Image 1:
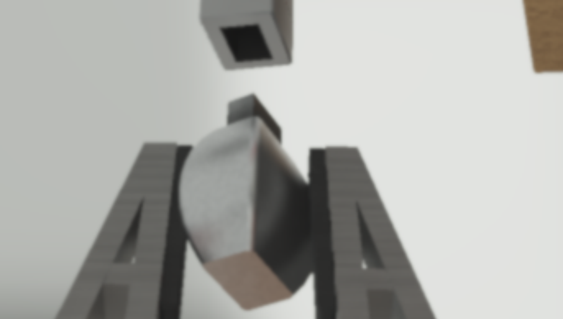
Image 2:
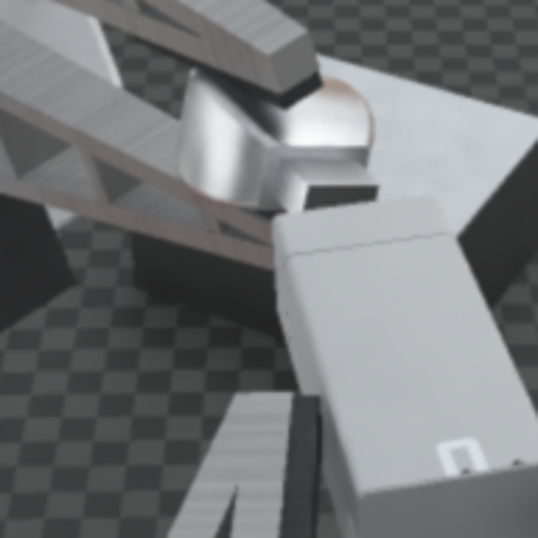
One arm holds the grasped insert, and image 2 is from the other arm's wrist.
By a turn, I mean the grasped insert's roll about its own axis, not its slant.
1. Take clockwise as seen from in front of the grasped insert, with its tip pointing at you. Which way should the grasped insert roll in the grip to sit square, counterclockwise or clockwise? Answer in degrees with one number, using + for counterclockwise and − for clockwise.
30
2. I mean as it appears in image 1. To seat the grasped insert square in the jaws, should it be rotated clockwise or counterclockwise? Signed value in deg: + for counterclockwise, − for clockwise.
-30
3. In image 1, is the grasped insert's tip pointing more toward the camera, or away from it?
away
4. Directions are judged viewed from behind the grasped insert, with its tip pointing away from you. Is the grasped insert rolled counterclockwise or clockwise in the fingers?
counterclockwise
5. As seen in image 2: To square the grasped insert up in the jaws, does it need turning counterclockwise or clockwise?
counterclockwise
